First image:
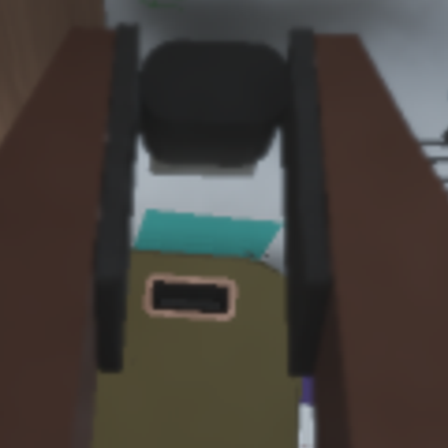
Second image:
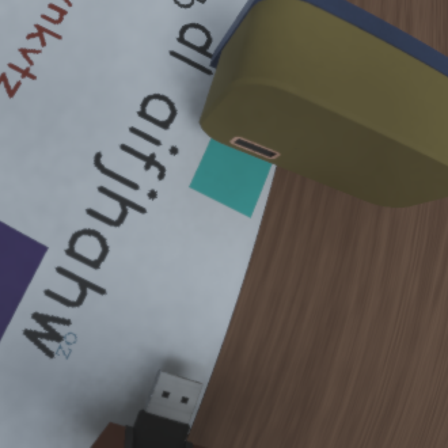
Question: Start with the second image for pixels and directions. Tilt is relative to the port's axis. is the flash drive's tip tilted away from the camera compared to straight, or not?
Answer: yes
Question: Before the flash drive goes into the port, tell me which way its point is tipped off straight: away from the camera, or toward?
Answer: Away
